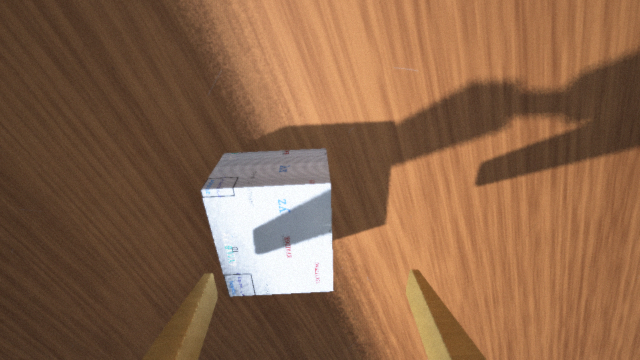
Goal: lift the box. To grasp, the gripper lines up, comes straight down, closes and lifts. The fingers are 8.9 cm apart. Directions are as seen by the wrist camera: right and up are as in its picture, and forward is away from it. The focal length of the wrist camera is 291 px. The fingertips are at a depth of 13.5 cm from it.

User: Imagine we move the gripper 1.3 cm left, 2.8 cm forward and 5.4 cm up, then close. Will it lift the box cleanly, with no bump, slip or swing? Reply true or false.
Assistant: true

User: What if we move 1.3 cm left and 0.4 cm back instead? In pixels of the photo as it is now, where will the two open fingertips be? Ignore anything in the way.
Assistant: [182, 287] and [381, 282]

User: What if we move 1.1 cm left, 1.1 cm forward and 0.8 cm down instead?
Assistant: [201, 292] and [378, 288]

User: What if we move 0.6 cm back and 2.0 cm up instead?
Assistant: [210, 242] and [411, 239]

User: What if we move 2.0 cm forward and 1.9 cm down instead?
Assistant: [228, 306] and [396, 302]
